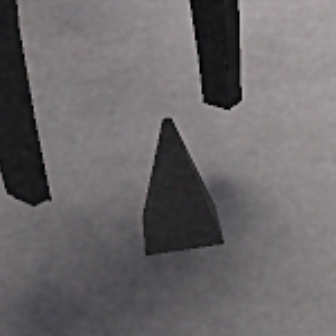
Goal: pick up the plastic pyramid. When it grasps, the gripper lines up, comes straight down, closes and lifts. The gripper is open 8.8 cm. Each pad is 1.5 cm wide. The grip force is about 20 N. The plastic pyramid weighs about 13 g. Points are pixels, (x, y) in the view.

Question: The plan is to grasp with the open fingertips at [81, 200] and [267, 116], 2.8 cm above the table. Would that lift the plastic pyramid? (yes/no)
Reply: yes
